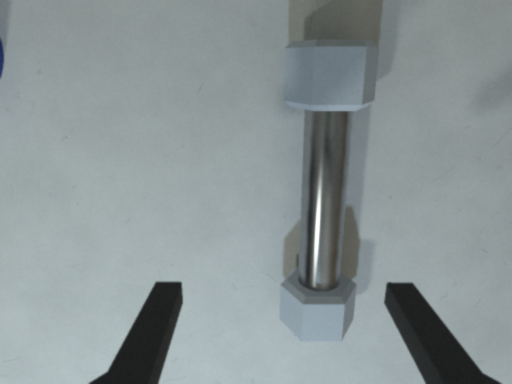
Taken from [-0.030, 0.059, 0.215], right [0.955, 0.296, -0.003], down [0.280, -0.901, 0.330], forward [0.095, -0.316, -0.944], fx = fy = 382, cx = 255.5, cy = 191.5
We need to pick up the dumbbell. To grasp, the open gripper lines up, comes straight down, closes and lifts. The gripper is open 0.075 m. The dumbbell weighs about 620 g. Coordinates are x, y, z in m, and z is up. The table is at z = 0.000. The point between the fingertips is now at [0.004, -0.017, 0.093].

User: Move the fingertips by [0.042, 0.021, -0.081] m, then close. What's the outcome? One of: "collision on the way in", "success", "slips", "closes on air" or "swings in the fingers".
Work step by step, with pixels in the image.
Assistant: Open fingertips: [289, 198] and [423, 198]
Their height above the table: 0.012 m
Way in: clear.
The fingers overlap it by 0.019 m from their tips.
Width at the pads: 0.023 m
Once gripped, the pads press on it head-on.
Weight: about 620 g
Center of mass: [323, 200], 0.002 m horizontally from the middle of where it's gripped
The pads can hold that.
Answer: success

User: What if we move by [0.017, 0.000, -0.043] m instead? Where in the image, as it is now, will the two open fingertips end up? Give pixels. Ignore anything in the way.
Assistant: [234, 250] and [390, 251]

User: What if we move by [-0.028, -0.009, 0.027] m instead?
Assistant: [69, 345] and [316, 346]

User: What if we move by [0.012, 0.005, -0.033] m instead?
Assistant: [223, 248] and [390, 248]
